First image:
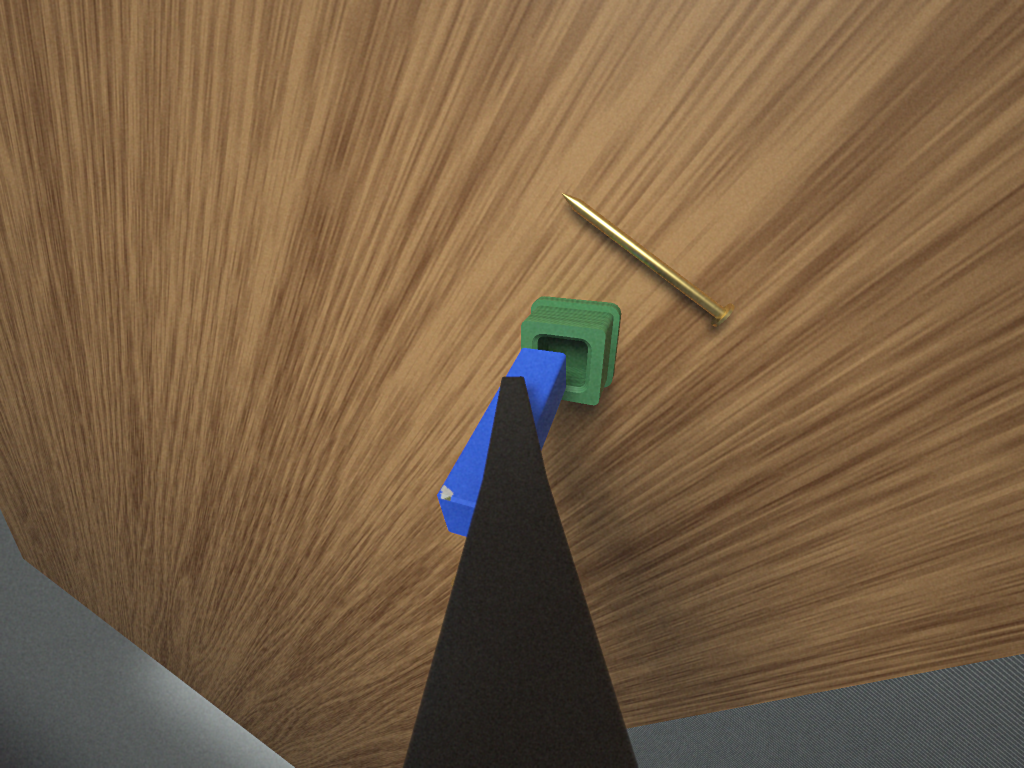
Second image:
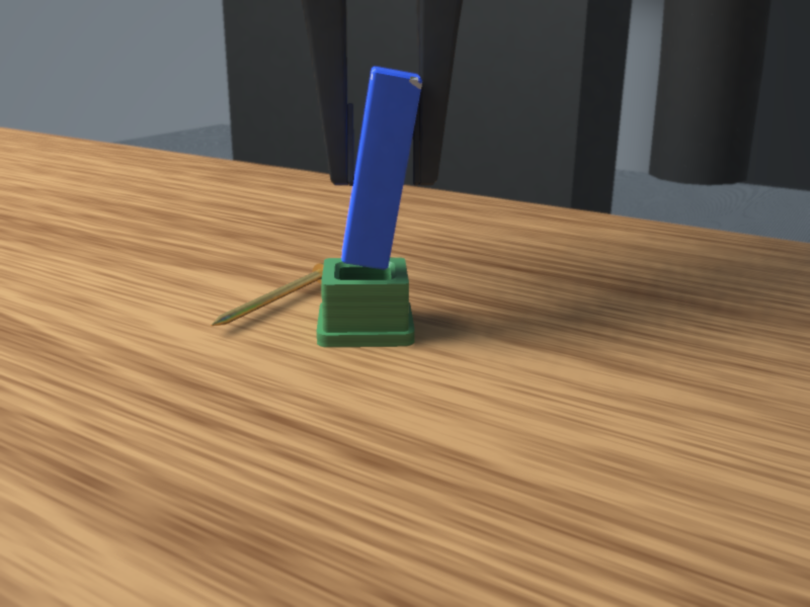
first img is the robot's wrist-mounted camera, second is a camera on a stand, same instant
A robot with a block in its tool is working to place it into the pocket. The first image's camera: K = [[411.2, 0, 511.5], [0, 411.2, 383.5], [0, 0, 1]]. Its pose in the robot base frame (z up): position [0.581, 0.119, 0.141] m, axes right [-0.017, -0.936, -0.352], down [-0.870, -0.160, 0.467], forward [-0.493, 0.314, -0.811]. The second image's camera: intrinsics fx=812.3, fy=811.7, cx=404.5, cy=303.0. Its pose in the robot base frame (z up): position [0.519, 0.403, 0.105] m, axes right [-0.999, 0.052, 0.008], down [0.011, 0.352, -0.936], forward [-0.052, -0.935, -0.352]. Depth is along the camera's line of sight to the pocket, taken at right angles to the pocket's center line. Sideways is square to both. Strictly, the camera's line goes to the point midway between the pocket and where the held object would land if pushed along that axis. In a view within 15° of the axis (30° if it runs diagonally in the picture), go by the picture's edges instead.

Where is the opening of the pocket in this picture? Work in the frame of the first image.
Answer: [560, 363]
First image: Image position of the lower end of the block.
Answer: [544, 367]
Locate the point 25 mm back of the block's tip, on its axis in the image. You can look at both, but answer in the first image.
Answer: [519, 419]
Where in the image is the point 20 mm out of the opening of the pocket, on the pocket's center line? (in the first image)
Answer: [543, 392]
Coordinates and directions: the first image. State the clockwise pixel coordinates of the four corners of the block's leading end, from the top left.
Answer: [523, 348], [564, 353], [564, 386], [526, 380]
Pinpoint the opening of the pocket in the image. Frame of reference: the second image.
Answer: [365, 270]
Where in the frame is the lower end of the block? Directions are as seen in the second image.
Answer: [364, 260]
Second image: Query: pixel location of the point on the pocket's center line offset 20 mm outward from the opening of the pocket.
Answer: [364, 211]
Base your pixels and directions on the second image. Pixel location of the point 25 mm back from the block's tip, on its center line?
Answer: [377, 184]
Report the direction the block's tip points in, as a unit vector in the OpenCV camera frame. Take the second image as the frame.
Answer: [-0.18, 0.93, 0.33]
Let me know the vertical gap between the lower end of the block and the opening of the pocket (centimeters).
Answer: 0.5
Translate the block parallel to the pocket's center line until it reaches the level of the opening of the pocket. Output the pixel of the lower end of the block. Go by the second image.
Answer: [364, 274]
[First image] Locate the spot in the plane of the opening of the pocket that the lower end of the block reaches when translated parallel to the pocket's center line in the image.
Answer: [548, 361]
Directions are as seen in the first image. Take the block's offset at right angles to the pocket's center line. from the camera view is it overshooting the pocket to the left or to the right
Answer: to the left
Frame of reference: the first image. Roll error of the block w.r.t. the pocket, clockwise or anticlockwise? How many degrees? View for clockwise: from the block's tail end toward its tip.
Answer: 0 degrees
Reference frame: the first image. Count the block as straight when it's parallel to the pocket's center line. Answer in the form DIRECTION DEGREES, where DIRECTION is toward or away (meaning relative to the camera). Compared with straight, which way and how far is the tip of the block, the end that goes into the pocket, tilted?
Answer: toward 9
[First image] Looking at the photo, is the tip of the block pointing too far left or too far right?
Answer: It's pointing too far left.
